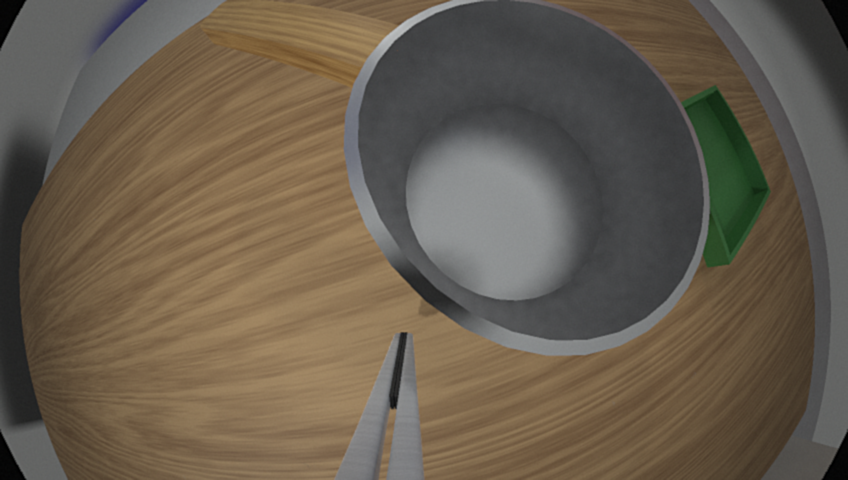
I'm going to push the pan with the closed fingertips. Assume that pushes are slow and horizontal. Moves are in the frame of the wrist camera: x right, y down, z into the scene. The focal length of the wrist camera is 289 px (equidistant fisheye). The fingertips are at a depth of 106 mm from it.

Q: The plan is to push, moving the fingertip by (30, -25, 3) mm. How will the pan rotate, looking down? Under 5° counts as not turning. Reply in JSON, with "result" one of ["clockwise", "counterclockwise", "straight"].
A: {"result": "counterclockwise"}

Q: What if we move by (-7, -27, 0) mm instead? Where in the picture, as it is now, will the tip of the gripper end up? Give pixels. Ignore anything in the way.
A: (384, 267)

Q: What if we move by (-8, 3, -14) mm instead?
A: (377, 358)
